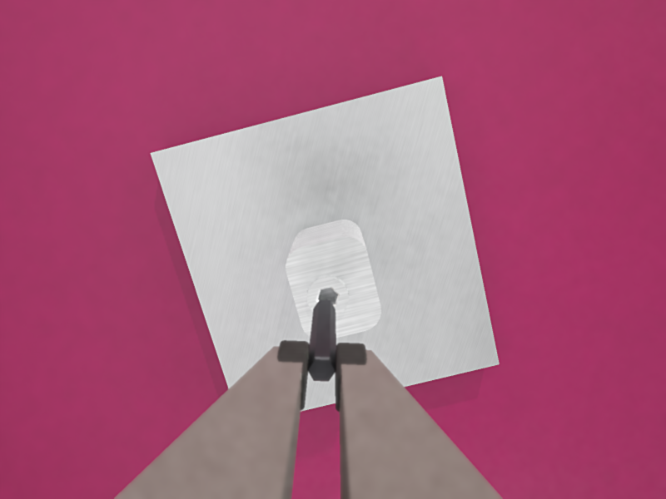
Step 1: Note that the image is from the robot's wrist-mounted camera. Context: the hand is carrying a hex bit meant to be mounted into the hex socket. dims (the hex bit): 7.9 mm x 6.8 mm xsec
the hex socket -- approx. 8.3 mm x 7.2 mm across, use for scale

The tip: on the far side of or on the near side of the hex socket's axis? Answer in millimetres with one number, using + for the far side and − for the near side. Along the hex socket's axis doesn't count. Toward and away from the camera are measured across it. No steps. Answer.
-2

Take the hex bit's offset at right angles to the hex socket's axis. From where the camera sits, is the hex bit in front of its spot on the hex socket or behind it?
in front

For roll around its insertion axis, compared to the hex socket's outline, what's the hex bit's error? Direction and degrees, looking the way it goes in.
Clockwise 17°

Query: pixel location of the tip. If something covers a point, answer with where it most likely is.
(324, 308)

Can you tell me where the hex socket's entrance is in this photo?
(327, 297)

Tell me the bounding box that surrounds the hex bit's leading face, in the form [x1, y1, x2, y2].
[315, 300, 333, 316]

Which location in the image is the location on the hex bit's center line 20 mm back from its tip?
(323, 330)

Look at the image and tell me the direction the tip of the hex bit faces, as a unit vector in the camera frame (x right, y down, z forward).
[-0.01, -0.22, 0.98]

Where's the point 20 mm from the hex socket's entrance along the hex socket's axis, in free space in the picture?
(327, 315)

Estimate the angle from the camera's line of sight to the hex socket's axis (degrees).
18

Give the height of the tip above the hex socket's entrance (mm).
18

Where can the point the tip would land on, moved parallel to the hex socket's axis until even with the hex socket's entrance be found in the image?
(325, 292)

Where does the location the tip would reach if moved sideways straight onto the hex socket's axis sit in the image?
(327, 313)
